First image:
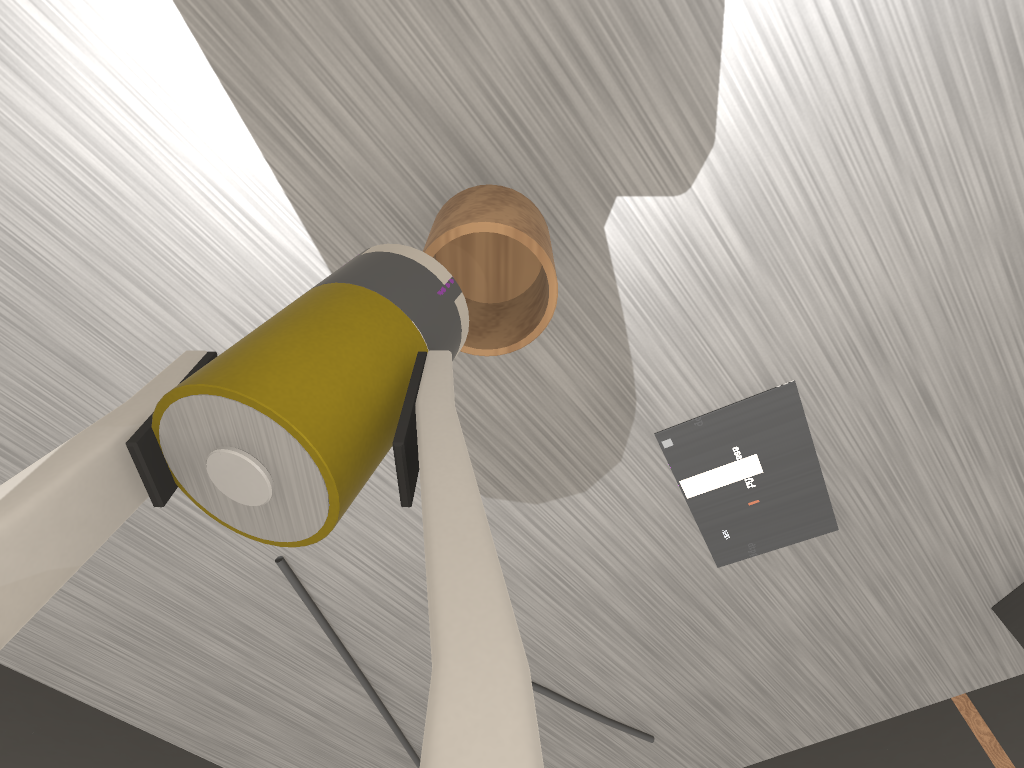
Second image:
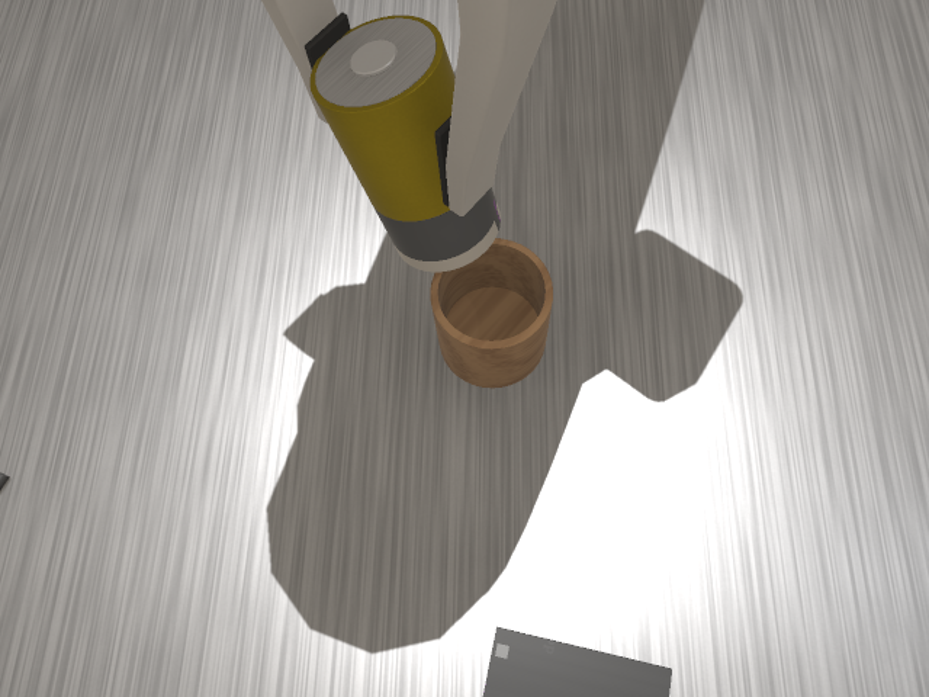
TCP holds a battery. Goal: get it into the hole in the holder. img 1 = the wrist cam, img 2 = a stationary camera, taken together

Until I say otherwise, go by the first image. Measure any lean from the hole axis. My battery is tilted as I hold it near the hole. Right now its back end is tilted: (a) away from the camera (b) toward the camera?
a
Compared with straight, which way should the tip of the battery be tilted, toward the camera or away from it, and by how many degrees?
Away from the camera, 5°
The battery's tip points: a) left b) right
b
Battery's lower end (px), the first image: [405, 309]
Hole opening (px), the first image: [485, 294]
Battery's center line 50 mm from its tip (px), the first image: [283, 432]
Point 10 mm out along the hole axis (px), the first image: [484, 310]
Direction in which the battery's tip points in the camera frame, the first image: [0.27, -0.53, 0.81]
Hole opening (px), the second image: [491, 291]
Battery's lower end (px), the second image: [447, 228]
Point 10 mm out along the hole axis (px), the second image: [491, 276]
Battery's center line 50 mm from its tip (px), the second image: [390, 97]
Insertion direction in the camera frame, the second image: [0.04, 0.37, 0.93]
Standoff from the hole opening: 15 mm
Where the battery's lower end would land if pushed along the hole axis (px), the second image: [450, 252]
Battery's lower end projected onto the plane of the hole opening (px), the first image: [413, 285]
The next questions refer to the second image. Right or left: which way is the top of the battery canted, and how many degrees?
Left, 12 degrees
